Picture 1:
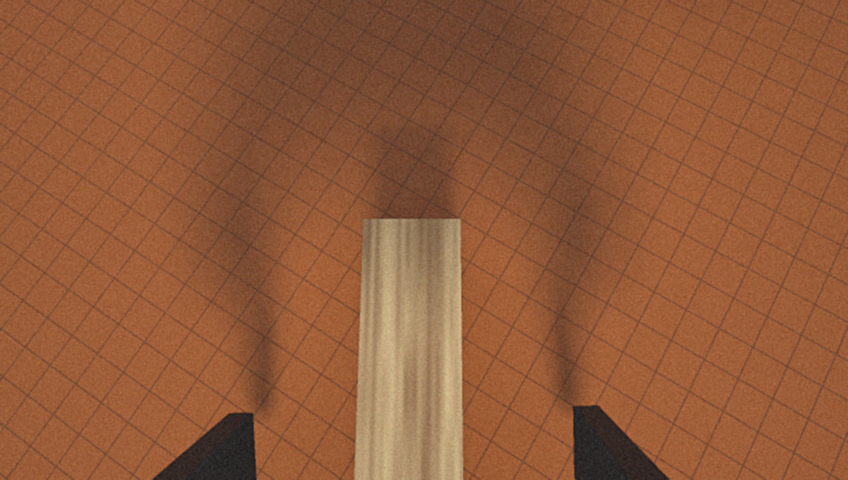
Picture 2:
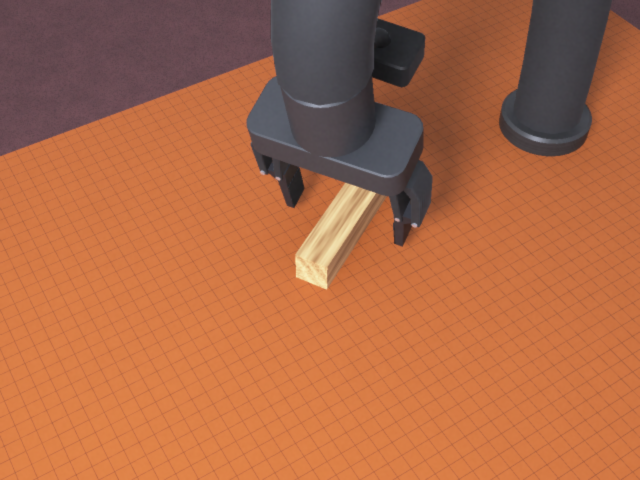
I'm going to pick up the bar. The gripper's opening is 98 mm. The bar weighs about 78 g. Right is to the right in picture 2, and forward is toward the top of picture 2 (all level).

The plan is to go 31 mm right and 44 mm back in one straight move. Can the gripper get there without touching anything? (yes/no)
no
